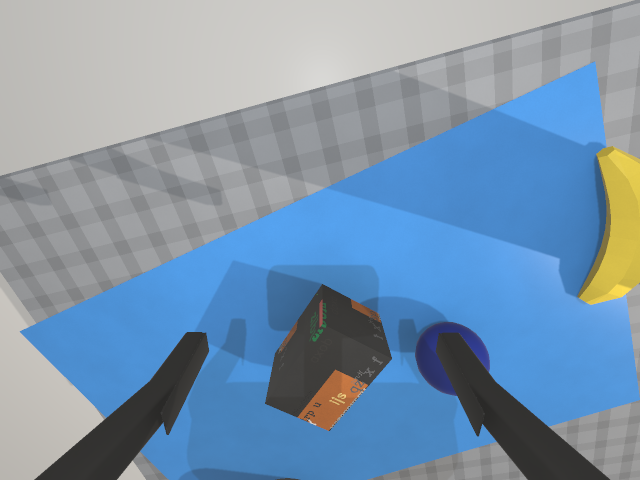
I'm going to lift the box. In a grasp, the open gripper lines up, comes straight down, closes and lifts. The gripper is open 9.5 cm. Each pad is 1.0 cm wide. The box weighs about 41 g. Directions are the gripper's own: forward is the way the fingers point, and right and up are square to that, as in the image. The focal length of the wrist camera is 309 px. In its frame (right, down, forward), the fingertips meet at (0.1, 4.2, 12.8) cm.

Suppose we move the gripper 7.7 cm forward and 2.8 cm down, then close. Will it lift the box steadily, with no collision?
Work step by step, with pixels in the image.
Open fingertips: (252, 298) and (391, 298)
Their height above the table: 1.3 cm
Way in: clear.
The fingers overlap it by 3.4 cm from their tips.
They only catch its edge, so the first finger pushes it aside.
Answer: No

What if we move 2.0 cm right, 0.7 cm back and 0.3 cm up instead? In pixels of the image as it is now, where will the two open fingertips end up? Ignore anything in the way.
(250, 347) and (495, 347)

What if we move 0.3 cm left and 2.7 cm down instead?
(209, 390) and (422, 391)
